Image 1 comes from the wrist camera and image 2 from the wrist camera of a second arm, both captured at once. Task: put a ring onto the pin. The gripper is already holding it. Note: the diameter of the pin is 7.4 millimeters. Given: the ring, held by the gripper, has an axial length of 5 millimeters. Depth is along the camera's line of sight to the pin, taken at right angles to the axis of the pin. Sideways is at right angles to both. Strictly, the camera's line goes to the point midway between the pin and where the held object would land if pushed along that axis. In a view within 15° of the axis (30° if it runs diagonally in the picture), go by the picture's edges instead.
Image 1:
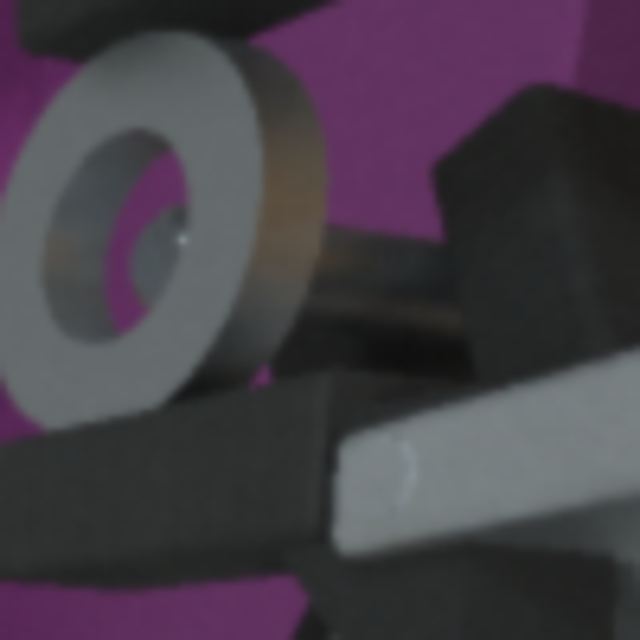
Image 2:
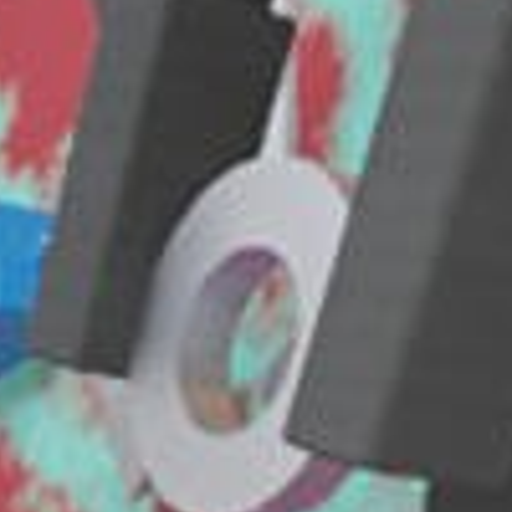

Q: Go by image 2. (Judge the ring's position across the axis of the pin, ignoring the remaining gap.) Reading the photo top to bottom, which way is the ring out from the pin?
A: Toward the top
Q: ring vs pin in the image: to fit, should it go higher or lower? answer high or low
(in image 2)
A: low
